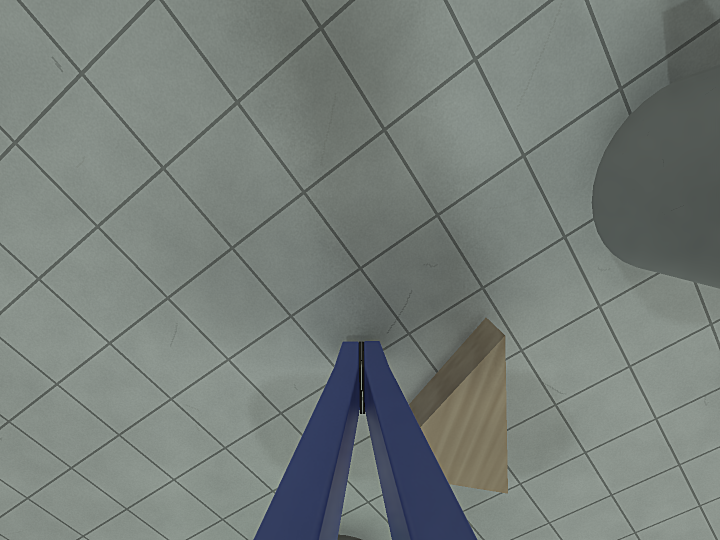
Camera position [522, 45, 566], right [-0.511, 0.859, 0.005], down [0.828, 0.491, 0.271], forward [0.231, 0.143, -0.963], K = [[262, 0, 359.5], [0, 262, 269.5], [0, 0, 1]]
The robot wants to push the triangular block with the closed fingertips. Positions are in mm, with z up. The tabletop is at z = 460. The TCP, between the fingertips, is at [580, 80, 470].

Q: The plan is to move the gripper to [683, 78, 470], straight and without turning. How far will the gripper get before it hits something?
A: All the way
